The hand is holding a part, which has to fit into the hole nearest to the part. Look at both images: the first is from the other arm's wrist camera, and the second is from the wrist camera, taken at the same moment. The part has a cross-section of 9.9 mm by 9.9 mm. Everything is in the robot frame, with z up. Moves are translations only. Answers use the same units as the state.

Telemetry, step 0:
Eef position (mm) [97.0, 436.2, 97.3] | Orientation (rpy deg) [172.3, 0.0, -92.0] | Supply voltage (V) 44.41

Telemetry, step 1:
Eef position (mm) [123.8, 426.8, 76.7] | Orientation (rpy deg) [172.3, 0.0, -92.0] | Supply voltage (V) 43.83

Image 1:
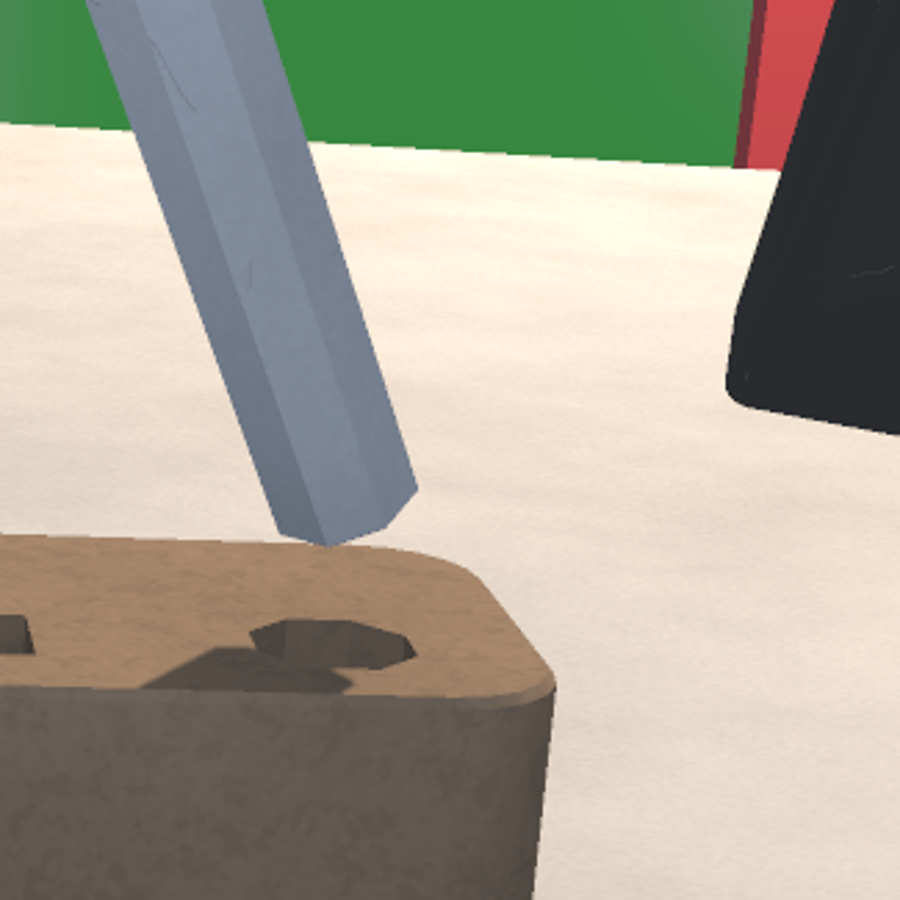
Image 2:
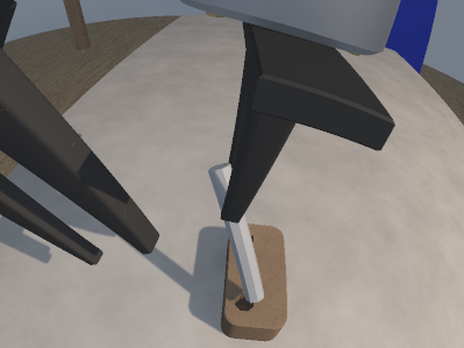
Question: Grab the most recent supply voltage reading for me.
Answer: 43.83 V
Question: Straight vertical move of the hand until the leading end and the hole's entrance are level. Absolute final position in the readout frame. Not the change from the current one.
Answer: [123.8, 426.8, 67.6]
